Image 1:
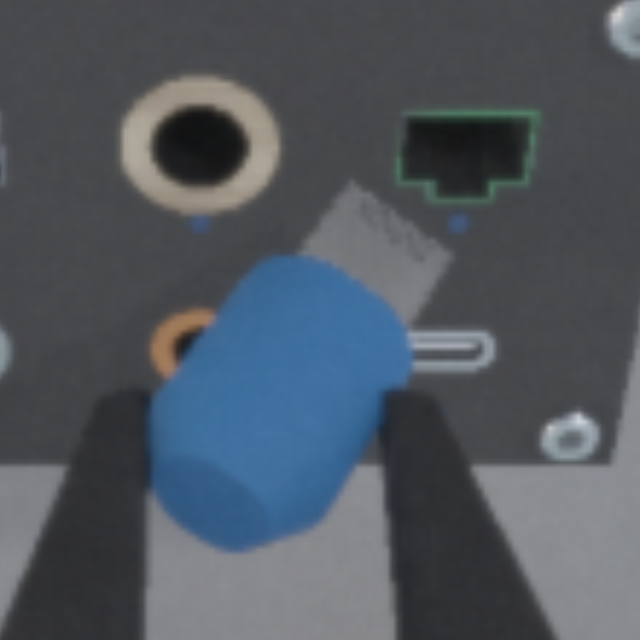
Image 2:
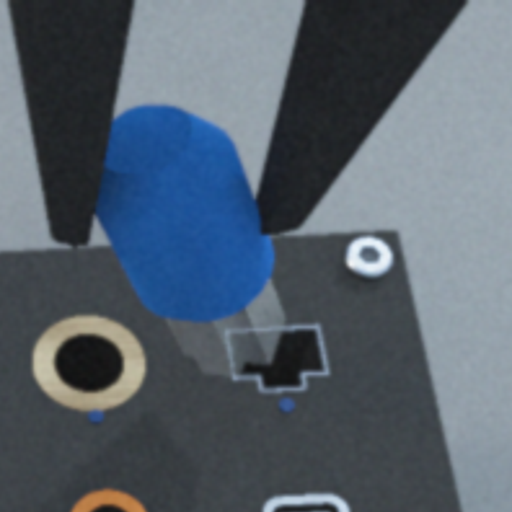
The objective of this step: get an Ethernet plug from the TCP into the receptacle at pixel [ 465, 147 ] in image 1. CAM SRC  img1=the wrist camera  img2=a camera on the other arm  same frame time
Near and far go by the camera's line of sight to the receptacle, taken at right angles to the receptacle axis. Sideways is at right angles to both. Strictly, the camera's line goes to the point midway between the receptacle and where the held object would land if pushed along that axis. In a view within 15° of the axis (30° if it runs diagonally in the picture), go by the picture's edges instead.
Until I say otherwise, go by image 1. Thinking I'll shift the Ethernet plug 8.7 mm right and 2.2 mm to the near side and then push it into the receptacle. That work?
Not yet. Tilt the Ethernet plug's back end 24 degrees right and 6 degrees to the far side, pivoting on its tip. Roll it 27 degrees counterclockwise, as seen from its back end. Then make that move, and slide it straight in.
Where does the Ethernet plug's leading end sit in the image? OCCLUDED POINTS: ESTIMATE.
x=385, y=238
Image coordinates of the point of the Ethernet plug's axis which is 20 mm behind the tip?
x=304, y=361
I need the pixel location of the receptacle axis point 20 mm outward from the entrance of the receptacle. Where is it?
x=489, y=272
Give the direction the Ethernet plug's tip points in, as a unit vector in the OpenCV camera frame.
[0.42, -0.61, 0.67]
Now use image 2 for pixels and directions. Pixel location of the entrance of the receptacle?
x=276, y=352
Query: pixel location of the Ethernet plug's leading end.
x=234, y=338
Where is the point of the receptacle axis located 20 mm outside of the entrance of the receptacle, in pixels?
x=312, y=255
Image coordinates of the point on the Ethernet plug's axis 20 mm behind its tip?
x=193, y=247
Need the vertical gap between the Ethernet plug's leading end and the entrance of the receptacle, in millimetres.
9.4
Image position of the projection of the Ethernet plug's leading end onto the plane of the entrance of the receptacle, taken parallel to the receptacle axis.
x=221, y=380
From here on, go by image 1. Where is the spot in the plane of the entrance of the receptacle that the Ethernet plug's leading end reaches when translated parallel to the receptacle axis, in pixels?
x=379, y=182
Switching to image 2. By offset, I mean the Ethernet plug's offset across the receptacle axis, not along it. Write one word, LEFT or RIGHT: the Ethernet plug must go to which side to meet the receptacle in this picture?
RIGHT
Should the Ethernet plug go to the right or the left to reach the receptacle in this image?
The right
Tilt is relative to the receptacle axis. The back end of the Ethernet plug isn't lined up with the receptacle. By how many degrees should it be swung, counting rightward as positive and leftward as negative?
+22°
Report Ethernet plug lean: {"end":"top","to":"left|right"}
{"end":"top","to":"left"}
